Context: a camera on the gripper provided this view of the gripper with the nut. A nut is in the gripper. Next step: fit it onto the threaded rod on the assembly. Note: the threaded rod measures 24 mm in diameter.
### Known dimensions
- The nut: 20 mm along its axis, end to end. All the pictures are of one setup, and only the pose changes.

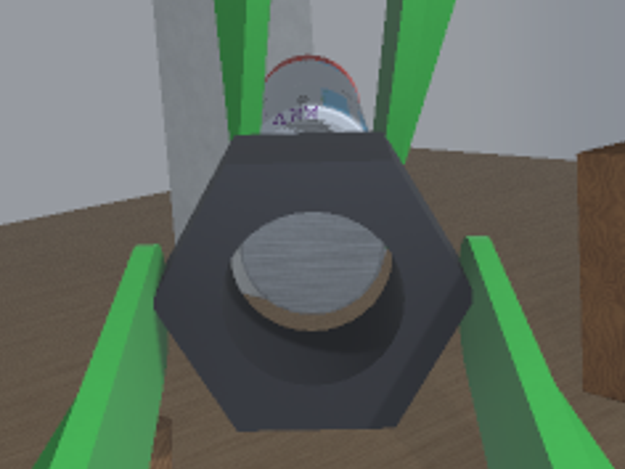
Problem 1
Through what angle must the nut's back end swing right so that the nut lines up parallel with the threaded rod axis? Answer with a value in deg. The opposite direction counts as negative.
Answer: 0

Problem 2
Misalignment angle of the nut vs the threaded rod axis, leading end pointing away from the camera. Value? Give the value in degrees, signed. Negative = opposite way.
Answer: 0

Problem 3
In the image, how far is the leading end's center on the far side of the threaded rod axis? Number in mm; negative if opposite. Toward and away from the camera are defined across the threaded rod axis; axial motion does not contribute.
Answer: 0.0
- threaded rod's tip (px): (312, 247)
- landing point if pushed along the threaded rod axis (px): (311, 247)
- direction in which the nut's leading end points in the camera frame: [0.02, -0.24, 0.97]
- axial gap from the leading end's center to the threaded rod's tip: 3.9 mm

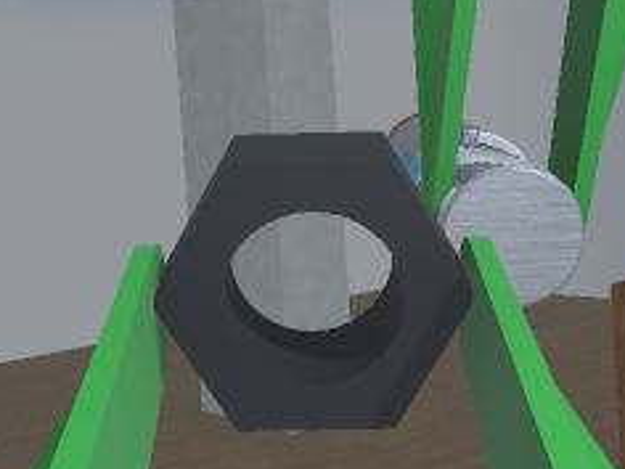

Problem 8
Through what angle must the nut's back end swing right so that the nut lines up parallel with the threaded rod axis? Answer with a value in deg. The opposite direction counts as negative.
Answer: -1

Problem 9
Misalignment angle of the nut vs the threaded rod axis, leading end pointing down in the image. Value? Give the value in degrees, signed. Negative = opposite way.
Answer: -7

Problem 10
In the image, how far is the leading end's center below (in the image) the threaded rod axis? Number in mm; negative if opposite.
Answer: 1.7
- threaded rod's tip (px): (512, 237)
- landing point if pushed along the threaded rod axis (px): (311, 247)
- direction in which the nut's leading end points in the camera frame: [0.02, -0.24, 0.97]

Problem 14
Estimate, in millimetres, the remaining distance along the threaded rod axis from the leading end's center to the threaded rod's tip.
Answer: Unclear when looking along the axis: about 0 to 19 mm. A look from the side would help.

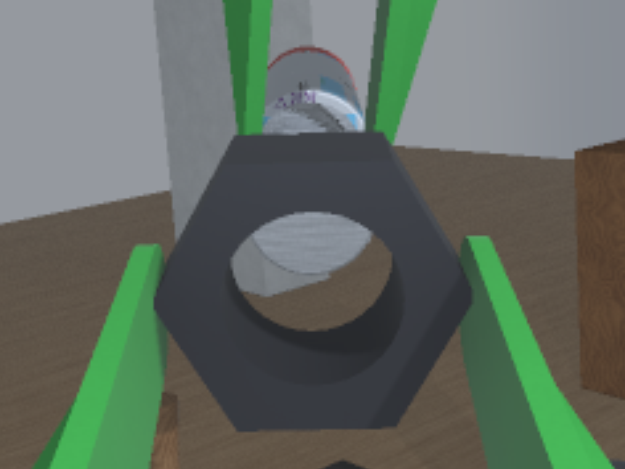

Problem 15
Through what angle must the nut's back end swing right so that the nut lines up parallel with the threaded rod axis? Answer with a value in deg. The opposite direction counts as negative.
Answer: 0

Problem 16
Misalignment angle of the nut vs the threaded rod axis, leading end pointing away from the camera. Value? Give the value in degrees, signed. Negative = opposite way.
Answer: 0

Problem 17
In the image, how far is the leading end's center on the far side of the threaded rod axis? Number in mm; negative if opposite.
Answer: 0.0
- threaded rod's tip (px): (310, 214)
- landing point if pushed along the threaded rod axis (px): (310, 214)
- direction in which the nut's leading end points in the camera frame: [0.02, -0.24, 0.97]
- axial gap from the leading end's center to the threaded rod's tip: 23.5 mm

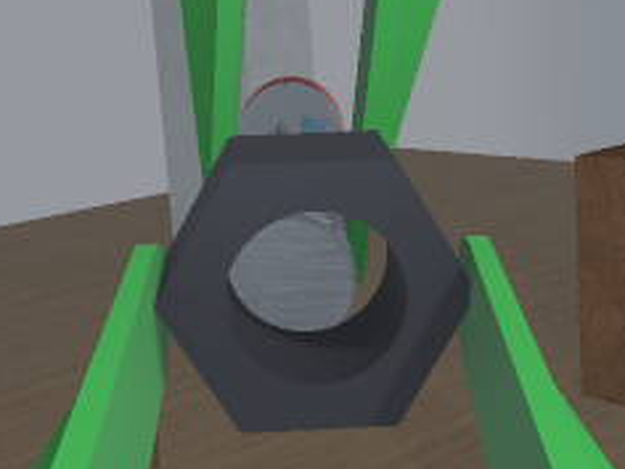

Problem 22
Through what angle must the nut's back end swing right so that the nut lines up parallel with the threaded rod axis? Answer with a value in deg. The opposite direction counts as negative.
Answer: -4

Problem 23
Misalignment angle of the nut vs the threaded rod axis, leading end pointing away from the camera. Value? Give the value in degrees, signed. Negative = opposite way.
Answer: 0

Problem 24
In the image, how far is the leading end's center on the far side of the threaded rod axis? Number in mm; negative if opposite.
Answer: -5.6
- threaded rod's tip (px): (283, 285)
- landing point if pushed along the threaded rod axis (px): (306, 252)
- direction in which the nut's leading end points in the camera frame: [-0.05, -0.24, 0.97]
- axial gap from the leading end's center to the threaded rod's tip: 1.6 mm

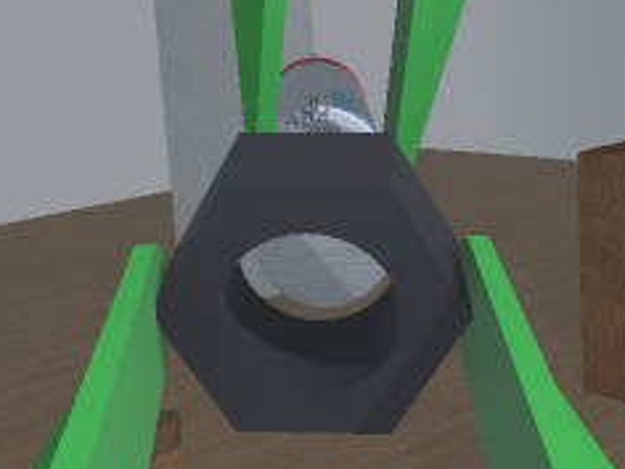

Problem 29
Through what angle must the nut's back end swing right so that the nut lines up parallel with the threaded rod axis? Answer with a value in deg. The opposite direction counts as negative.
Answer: 5

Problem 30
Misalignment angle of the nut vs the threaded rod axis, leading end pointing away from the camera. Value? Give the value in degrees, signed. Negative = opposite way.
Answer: -9

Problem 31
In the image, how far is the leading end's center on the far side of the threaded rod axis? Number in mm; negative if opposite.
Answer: -2.7
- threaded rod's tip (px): (325, 243)
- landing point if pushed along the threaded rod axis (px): (316, 228)
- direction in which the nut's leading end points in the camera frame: [0.09, -0.40, 0.91]
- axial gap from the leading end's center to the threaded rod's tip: 11.5 mm

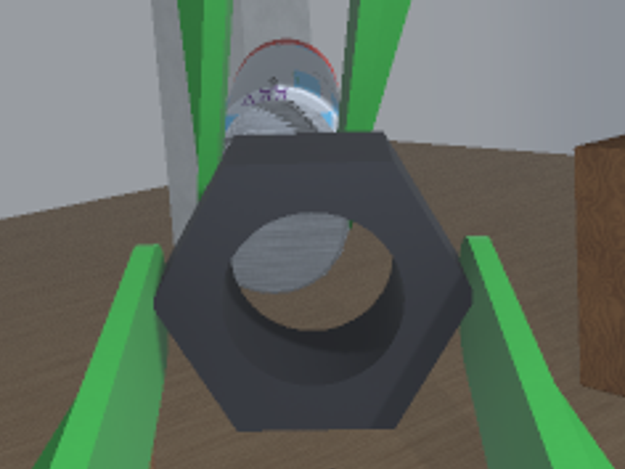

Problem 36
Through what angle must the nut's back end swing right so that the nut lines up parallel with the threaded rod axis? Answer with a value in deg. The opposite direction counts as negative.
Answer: 0

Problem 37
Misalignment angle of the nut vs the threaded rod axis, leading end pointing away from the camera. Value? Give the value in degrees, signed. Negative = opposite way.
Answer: 0

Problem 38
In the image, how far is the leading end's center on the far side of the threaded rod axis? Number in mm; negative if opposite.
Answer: 3.7
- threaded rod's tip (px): (273, 225)
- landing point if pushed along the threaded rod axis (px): (311, 249)
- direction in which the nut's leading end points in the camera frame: [0.02, -0.25, 0.97]
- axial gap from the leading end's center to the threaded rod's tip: 2.9 mm

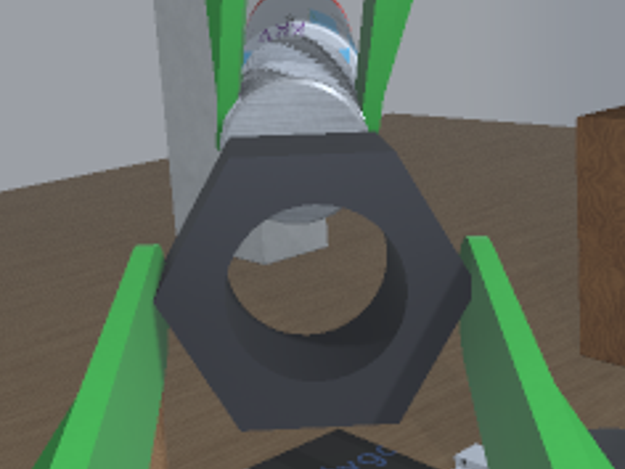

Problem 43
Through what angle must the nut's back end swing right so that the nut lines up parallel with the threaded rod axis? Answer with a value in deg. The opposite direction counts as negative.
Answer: -4

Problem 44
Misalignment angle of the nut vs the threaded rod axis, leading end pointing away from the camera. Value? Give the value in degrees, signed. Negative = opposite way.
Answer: 5

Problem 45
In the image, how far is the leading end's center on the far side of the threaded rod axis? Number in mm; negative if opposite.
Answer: 15.7
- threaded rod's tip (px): (295, 154)
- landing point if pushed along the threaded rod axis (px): (306, 251)
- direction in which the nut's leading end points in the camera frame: [-0.05, -0.19, 0.98]

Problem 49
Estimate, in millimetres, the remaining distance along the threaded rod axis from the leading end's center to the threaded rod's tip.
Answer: Unclear when looking along the axis: about 0 to 14 mm. A look from the side would help.

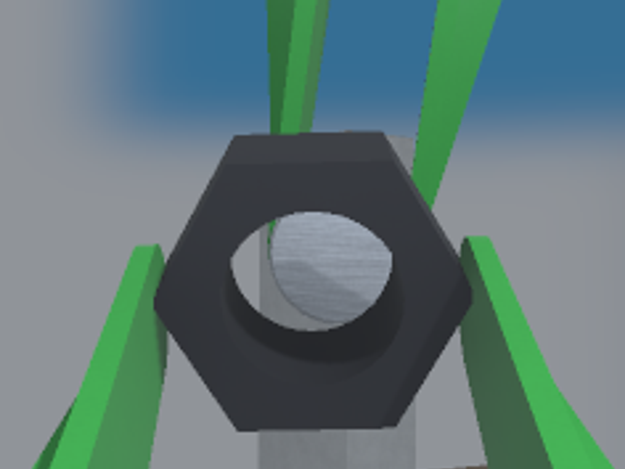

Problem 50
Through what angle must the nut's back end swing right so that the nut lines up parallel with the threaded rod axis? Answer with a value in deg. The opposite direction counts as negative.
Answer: -6

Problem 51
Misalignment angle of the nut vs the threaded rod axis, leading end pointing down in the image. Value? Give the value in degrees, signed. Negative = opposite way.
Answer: -16

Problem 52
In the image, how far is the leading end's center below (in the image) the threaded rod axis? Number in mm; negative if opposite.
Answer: 0.0
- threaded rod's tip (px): (337, 253)
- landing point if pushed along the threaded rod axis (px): (317, 253)
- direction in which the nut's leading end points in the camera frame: [0.02, -0.24, 0.97]

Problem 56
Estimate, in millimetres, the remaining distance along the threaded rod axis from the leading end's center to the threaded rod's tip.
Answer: Unclear when looking along the axis: about 4 to 23 mm. A look from the side would help.
